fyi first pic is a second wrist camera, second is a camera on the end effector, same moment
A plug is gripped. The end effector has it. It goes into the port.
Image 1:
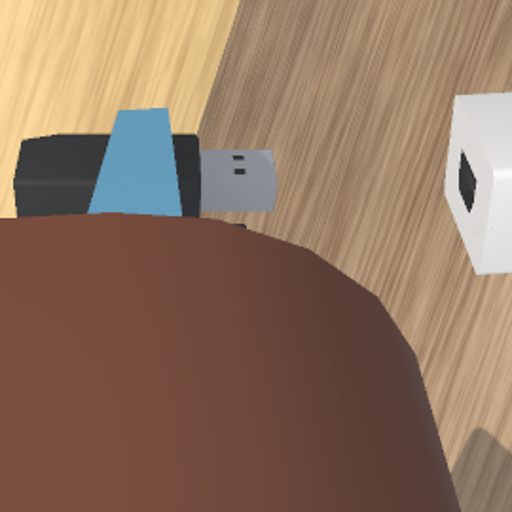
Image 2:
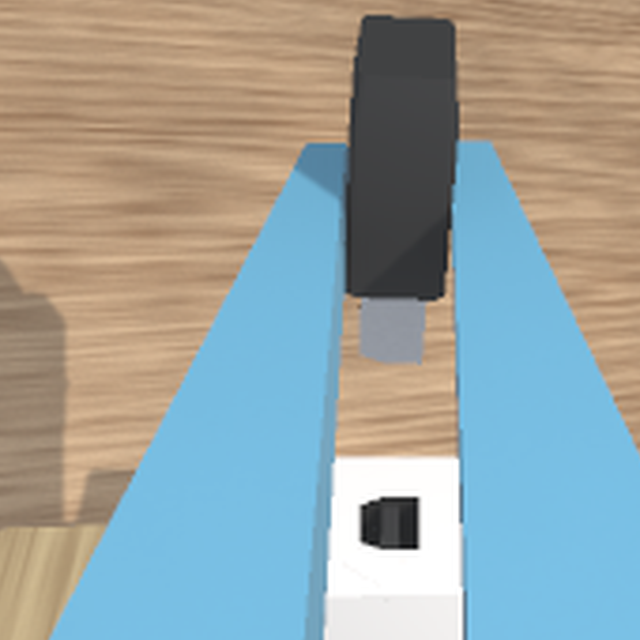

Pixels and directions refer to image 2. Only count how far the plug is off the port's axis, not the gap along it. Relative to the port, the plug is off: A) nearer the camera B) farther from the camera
B

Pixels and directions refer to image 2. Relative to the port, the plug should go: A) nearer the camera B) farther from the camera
A
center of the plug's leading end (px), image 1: (273, 182)
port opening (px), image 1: (466, 183)
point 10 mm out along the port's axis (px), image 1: (403, 186)
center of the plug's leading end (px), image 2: (390, 340)
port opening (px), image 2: (389, 522)
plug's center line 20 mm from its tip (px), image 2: (398, 206)
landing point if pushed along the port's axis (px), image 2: (397, 512)
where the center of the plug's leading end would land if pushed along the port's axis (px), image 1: (464, 172)

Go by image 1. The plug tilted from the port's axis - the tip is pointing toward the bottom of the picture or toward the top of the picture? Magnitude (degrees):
down, 3°
